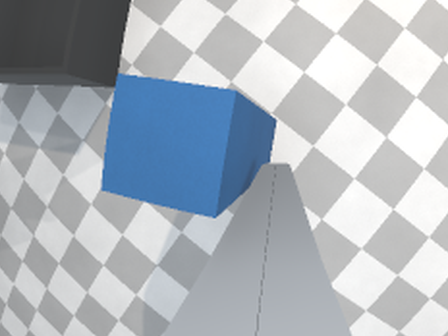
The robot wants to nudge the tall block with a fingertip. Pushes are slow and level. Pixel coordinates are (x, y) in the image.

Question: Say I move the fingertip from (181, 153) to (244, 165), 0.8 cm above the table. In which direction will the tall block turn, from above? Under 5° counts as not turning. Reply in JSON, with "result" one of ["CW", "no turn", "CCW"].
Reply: {"result": "CCW"}
